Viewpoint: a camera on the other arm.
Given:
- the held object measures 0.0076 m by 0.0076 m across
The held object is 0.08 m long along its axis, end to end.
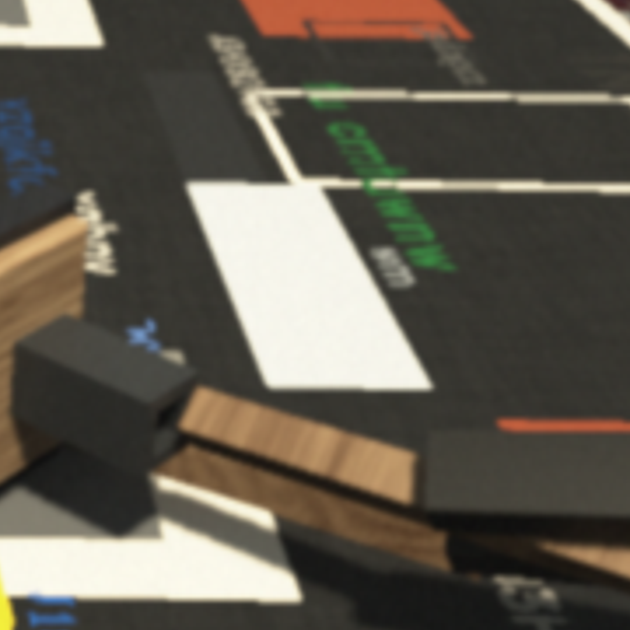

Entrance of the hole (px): (170, 424)
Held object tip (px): (195, 417)
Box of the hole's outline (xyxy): [154, 394, 187, 455]
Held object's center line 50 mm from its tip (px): (503, 517)
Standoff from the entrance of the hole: 1.7 mm
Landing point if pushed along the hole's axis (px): (186, 413)
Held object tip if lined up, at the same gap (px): (179, 428)
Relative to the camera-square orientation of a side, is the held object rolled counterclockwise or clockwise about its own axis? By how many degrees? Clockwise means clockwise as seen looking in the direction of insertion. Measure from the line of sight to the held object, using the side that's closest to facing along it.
Can't tell exactly from this view: somewhere between 44° clockwise and 9° clockwise. A closer look or another angle would help.
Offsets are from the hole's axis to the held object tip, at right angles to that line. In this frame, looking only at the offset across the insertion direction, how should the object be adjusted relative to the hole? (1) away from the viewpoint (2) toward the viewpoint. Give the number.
2
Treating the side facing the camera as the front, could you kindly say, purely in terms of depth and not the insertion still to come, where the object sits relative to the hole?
Behind it
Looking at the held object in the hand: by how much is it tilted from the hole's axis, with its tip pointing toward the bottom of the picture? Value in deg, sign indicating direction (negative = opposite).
6
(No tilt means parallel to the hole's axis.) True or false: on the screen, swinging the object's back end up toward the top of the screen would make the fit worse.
True
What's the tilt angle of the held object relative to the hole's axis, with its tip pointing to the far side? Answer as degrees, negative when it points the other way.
-1
